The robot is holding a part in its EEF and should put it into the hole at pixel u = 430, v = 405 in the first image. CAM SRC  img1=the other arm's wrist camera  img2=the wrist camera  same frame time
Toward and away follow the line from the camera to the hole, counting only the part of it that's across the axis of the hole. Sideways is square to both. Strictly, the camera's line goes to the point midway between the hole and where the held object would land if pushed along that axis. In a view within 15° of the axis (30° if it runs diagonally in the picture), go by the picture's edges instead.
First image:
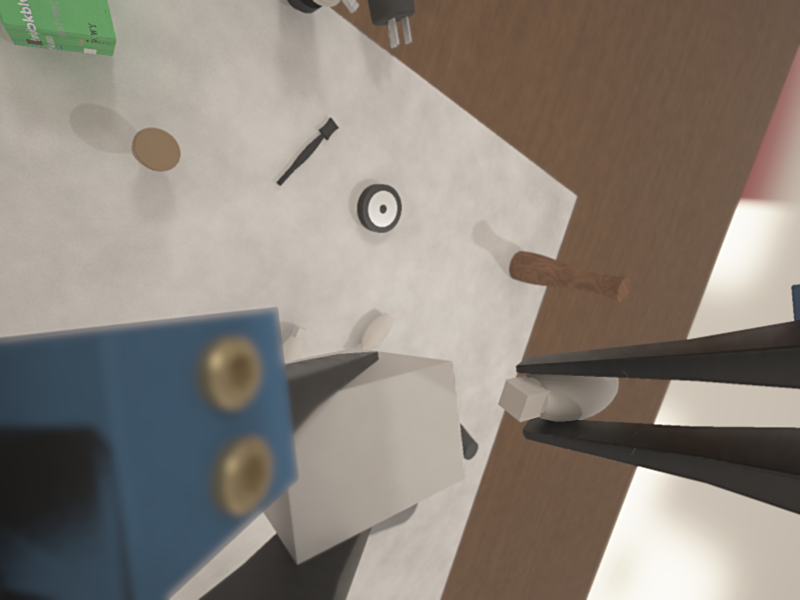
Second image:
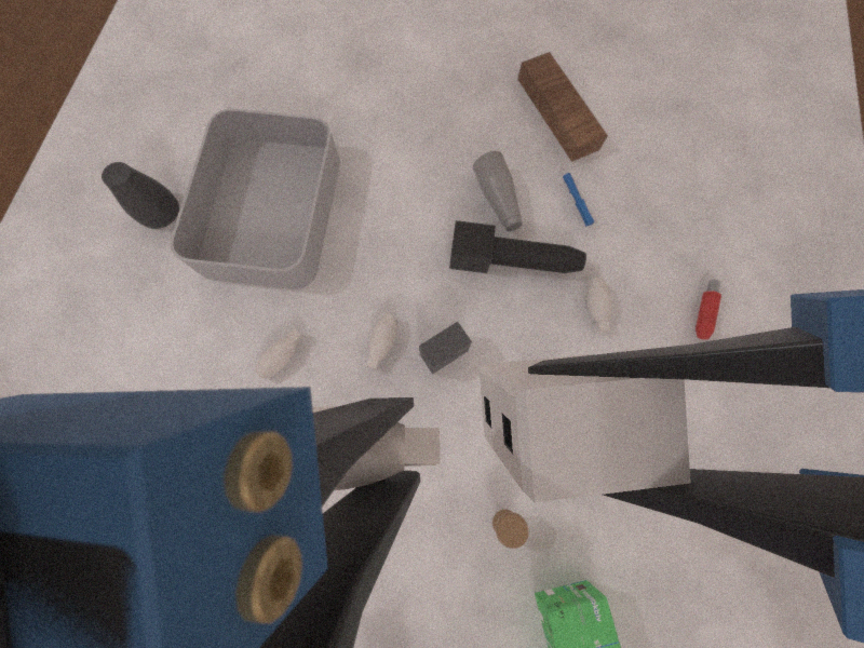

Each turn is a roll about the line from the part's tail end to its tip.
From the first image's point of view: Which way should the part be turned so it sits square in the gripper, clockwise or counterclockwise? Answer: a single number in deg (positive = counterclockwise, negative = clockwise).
24
